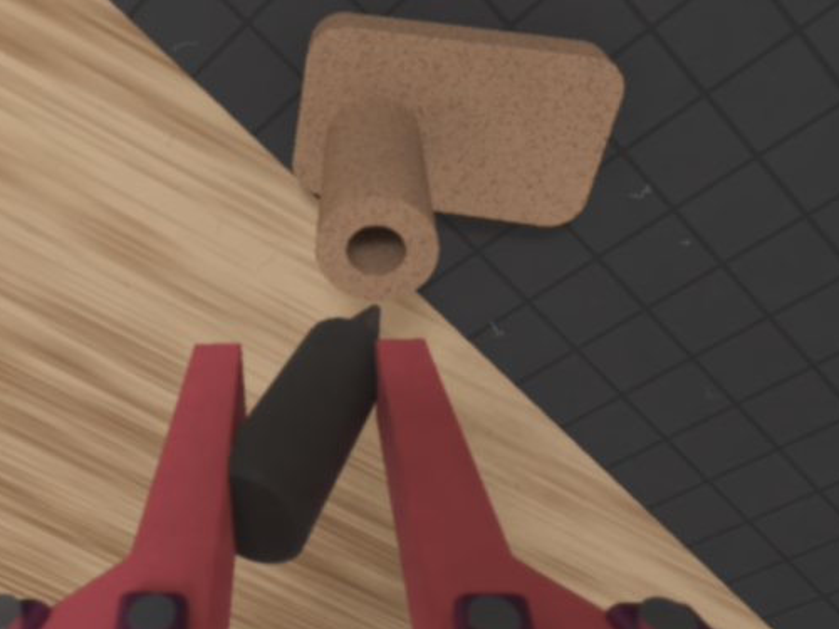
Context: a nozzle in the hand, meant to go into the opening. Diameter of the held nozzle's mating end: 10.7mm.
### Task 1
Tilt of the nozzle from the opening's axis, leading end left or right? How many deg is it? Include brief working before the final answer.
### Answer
Leading end at (375, 309)
50 mm back along its center line: (274, 476)
If it were straight, that would be at (380, 528)
The difference has a component of 105.1 px left
At about 7.43 px/mm, that's 105.1 / 7.43 = 14.1 mm
Its tail end leans asin(14.1 / 50) = 16° that way, so its leading end points right
Final answer: right, 16 deg

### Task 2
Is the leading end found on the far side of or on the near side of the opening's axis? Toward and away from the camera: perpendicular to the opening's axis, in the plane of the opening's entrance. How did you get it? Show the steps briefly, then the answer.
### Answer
Leading end at (375, 309), opening at (375, 250)
Gap along the axis ≈ 14.6 mm
Pushed straight in, it lands at (374, 267)
Its miss has a component of 16.5 px to the far side
Scale that way ≈ 4.15 px/mm
Offset = 16.5 / 4.15 = 4.0 mm
Final answer: far side

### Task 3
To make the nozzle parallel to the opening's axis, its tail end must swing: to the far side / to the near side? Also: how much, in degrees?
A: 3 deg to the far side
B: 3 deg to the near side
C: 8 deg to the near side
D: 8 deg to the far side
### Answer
D
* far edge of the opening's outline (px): (376, 275)
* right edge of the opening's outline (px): (406, 250)
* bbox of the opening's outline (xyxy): [345, 225, 406, 275]
